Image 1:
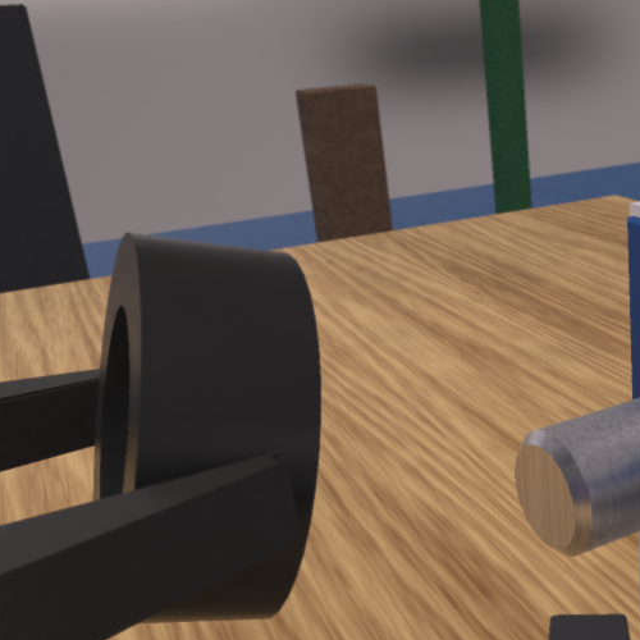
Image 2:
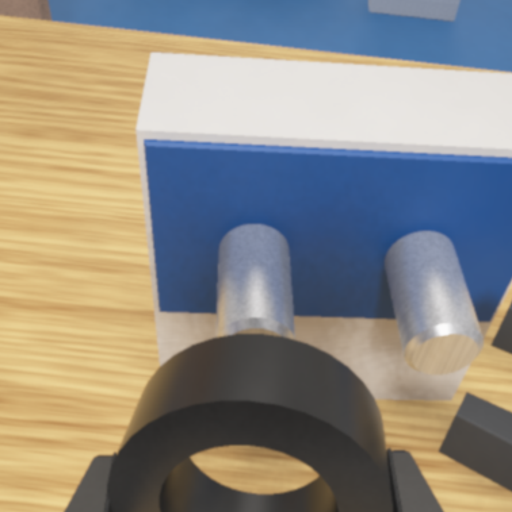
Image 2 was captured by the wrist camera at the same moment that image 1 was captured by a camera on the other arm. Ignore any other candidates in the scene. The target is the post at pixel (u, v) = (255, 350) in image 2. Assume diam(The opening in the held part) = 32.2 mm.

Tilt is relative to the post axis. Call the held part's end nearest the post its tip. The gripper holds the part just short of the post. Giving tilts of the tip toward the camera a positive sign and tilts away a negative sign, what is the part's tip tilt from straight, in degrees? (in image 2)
-17°
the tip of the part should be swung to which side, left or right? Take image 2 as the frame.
left
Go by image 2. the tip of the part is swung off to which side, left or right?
right
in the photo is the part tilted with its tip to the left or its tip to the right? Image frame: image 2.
right
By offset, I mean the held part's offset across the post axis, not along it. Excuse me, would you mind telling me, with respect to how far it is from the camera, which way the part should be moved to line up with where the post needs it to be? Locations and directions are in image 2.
Farther from the camera
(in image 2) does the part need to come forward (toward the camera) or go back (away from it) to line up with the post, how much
back, 24 mm
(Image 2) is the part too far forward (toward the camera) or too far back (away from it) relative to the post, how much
too far forward, 24 mm
